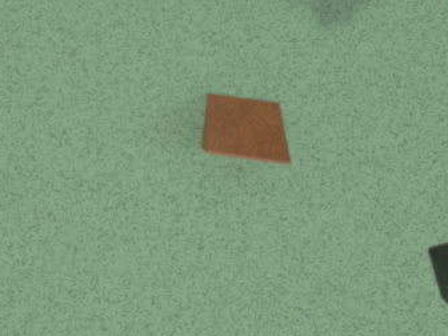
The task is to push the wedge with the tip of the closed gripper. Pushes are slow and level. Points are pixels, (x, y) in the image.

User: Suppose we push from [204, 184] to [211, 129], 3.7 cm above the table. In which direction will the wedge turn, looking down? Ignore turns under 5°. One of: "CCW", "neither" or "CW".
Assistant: CW
